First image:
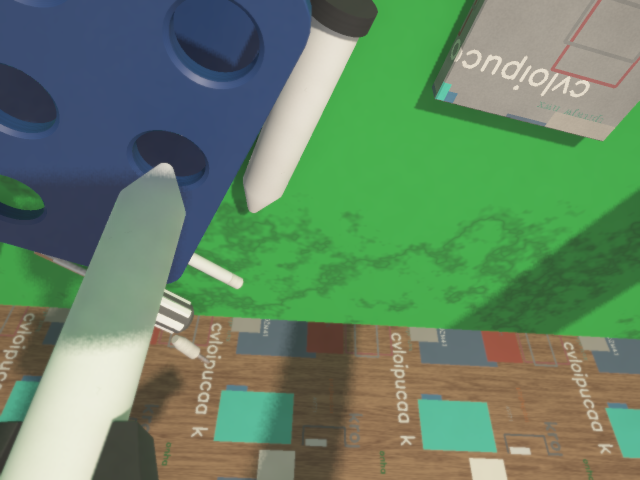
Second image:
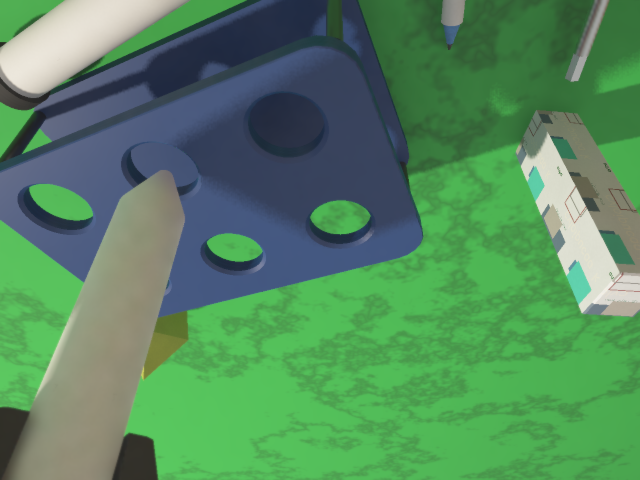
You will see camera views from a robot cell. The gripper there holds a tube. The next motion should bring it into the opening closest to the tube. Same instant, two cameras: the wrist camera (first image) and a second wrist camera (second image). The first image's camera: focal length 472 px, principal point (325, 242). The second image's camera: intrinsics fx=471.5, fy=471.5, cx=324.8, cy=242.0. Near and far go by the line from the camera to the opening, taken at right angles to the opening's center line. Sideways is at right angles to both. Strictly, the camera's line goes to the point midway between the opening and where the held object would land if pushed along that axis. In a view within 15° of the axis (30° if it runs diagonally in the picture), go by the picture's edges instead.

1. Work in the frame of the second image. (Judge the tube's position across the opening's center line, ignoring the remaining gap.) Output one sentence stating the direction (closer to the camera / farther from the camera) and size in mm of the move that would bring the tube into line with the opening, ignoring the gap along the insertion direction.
Move it 1.0 mm farther from the camera.
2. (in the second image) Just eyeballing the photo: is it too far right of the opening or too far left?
It's too far right.
